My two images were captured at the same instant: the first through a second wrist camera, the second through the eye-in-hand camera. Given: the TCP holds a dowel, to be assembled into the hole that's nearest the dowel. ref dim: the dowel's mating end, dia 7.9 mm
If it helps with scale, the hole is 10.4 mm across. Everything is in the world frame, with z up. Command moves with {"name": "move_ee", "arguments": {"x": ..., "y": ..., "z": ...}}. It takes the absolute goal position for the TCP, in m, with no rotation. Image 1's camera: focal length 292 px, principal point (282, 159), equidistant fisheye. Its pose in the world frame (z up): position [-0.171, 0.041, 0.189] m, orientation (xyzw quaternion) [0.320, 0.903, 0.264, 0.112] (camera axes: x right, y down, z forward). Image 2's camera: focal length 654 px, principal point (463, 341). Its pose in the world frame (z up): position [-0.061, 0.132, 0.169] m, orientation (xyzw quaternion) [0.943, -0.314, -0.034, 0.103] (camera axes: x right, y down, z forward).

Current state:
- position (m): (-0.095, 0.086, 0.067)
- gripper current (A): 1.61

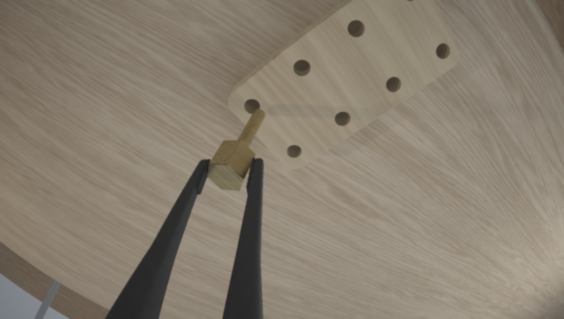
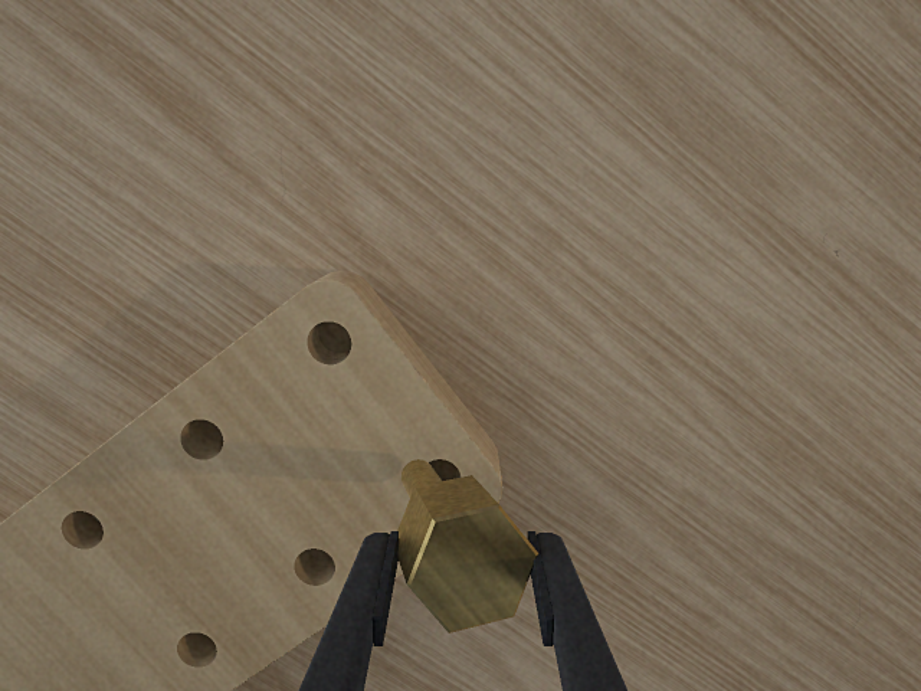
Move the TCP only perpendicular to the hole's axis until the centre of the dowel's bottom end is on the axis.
{"name": "move_ee", "arguments": {"x": -0.093, "y": 0.080, "z": 0.067}}

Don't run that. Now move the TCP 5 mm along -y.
{"name": "move_ee", "arguments": {"x": -0.095, "y": 0.081, "z": 0.067}}
